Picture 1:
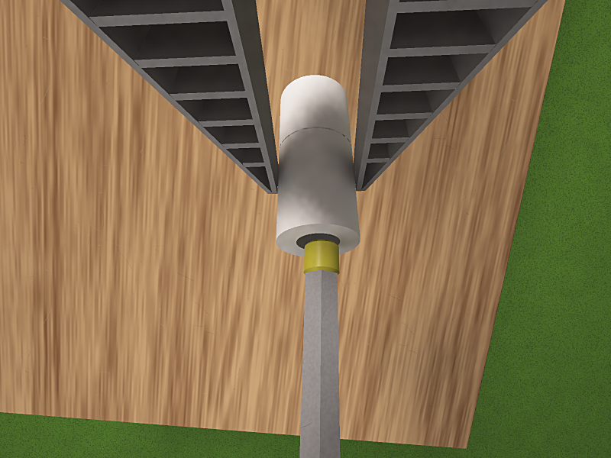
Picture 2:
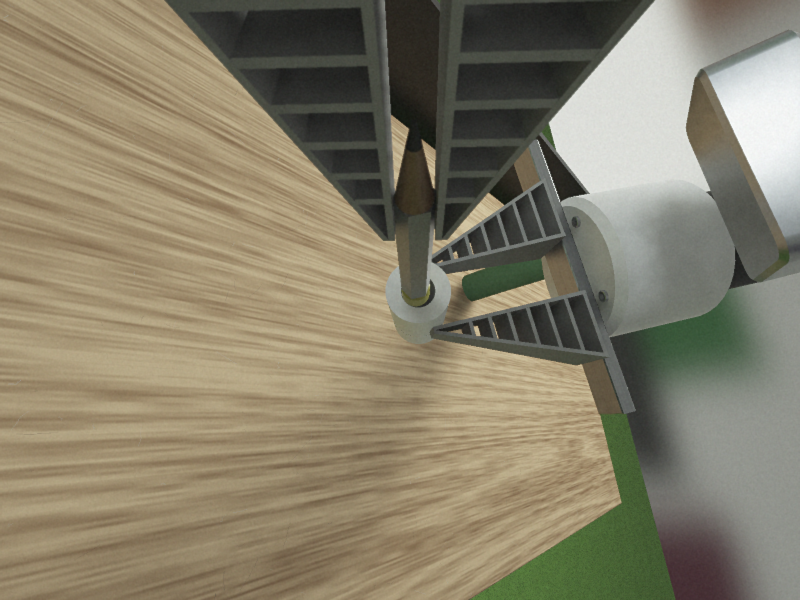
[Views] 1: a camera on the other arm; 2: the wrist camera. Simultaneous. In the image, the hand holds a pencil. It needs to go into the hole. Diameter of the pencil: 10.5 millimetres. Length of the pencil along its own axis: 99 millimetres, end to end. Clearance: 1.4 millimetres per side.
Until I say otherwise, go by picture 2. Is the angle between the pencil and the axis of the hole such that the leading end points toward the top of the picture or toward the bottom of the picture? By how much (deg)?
2° down

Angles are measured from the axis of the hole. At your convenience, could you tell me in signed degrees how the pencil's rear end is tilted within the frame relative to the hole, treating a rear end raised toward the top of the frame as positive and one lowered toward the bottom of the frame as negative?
+2°

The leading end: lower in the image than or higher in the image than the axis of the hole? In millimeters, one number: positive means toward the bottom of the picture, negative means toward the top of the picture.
1.3

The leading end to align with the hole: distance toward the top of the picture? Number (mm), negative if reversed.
1.3

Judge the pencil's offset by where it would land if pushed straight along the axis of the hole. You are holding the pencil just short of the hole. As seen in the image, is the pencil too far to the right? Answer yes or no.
No

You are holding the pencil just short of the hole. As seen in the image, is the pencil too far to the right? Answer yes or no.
No

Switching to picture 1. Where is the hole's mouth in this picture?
[318, 242]

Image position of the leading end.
[321, 244]

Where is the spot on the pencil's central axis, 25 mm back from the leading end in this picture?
[321, 329]

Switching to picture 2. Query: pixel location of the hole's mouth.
[418, 290]

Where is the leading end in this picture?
[415, 293]

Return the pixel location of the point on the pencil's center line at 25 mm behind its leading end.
[415, 271]

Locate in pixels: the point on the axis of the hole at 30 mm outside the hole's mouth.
[417, 266]

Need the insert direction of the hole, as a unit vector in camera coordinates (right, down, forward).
[0.03, 0.25, 0.97]

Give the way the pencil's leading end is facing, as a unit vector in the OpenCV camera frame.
[0.03, 0.29, 0.96]

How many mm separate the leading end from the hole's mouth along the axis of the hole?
0.3 mm

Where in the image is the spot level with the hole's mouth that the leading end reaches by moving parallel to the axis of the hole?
[415, 294]

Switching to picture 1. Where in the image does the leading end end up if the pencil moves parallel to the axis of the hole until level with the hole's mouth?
[321, 243]

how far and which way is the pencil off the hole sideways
1.1 mm right

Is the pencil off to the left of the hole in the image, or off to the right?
It's off to the right.
